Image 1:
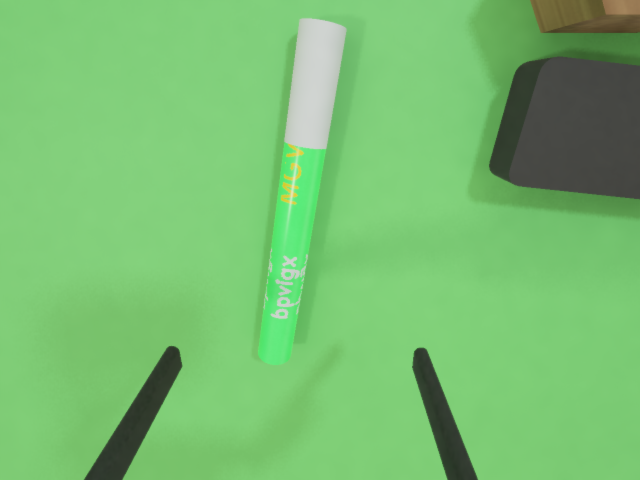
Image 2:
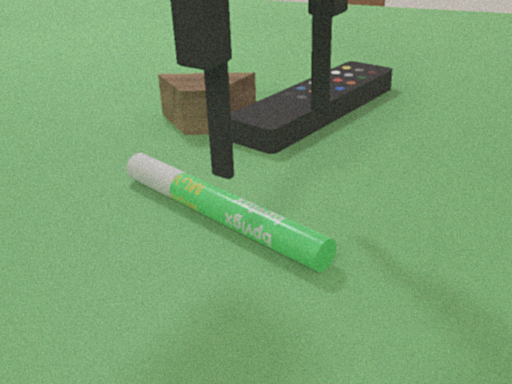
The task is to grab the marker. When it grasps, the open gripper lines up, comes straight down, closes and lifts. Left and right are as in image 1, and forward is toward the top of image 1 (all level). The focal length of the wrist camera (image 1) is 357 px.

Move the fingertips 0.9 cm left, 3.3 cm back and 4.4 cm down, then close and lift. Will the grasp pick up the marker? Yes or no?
Yes

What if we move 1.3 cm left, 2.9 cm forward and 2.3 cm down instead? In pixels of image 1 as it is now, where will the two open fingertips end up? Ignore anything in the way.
(157, 251) and (369, 251)

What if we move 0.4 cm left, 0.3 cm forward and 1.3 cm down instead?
(183, 326) and (395, 327)
